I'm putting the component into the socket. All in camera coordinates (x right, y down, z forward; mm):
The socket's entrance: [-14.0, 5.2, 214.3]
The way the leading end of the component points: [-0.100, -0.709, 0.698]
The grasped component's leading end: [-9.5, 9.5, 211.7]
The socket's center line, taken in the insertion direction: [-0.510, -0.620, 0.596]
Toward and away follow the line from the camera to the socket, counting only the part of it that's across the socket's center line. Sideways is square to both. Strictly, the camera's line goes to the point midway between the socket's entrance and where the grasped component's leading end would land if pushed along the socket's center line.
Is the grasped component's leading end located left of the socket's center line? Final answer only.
No

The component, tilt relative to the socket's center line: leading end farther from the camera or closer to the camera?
Farther

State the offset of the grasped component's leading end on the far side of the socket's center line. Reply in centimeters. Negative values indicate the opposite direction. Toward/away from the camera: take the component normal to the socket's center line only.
0.16

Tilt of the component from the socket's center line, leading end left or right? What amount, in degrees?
22.8° right
